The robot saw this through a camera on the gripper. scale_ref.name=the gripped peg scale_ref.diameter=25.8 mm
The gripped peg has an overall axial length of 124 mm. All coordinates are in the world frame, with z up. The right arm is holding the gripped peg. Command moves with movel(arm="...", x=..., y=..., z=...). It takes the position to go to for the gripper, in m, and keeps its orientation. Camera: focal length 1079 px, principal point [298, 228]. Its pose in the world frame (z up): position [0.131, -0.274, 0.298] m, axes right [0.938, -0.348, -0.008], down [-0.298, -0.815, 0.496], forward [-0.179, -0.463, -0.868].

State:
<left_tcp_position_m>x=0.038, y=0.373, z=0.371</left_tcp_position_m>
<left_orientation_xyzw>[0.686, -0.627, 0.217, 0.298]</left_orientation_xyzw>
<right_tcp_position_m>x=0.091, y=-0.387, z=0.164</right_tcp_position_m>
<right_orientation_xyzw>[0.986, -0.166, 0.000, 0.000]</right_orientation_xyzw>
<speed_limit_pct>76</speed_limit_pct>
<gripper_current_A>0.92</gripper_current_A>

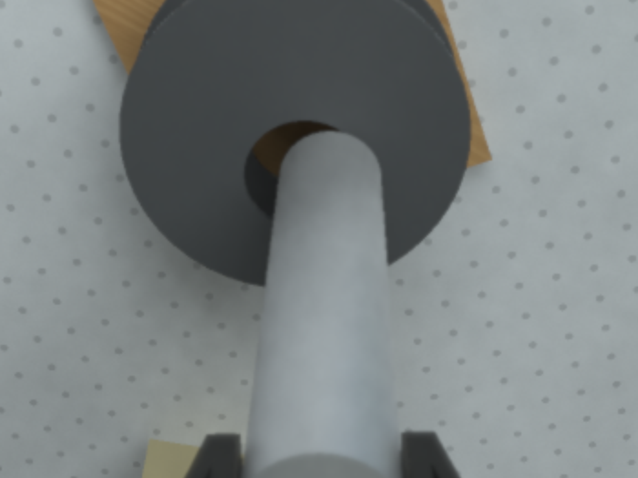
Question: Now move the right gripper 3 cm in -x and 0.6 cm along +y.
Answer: movel(arm="right", x=0.061, y=-0.381, z=0.164)
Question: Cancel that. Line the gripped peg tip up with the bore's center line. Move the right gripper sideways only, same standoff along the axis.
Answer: movel(arm="right", x=0.085, y=-0.385, z=0.164)
